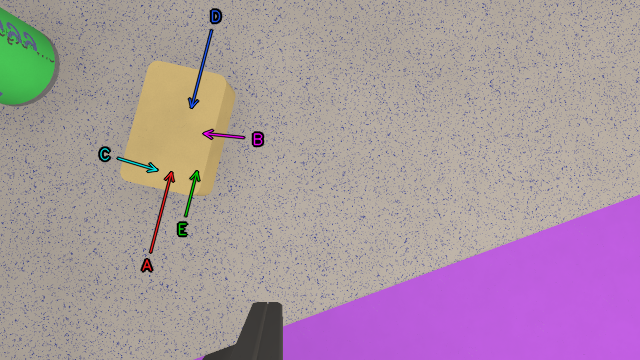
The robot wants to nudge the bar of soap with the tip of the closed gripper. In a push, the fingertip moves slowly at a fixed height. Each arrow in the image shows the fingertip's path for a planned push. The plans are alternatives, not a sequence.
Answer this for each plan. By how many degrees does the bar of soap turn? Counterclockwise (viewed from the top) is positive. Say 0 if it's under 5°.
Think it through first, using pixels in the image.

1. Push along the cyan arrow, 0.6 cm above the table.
Center of mass: [181, 131]
Path: [118, 158] to [156, 169]
Looking along the push, its line passes 3.4 cm right of the center of mass.
Pushing on the right turns it counterclockwise.
Answer: 18

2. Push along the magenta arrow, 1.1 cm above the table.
Center of mass: [181, 131]
Path: [243, 137] to [204, 133]
The line of the push goes through the center of mass.
That leaves almost no lever to turn it.
Answer: 0

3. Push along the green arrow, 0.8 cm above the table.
Center of mass: [181, 131]
Path: [185, 215] to [196, 171]
Looking along the push, its line passes 1.7 cm right of the center of mass.
Pushing on the right turns it counterclockwise.
Answer: 9
